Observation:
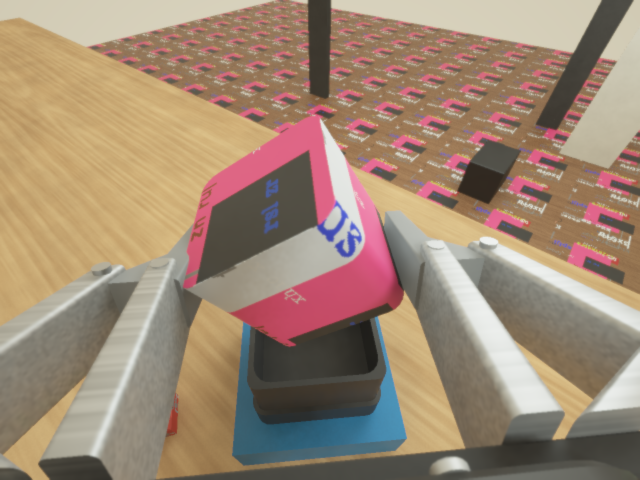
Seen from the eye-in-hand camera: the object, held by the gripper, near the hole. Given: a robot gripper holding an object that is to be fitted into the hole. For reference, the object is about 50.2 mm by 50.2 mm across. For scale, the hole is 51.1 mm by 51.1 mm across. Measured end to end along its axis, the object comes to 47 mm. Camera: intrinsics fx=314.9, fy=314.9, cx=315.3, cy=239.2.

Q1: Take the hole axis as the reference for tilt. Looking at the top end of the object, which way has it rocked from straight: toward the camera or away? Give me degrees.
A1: Toward the camera, 4°
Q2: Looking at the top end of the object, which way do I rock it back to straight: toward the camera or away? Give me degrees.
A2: Away from the camera, 4°
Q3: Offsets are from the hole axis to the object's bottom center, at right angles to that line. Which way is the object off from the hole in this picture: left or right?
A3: right
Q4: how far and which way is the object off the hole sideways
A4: 7.3 mm right
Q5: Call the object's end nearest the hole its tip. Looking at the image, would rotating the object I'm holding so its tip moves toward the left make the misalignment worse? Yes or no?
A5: No
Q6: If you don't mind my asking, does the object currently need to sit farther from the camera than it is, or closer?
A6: closer
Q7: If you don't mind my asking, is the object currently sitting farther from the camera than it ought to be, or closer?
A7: farther
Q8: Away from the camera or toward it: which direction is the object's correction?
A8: Toward the camera.
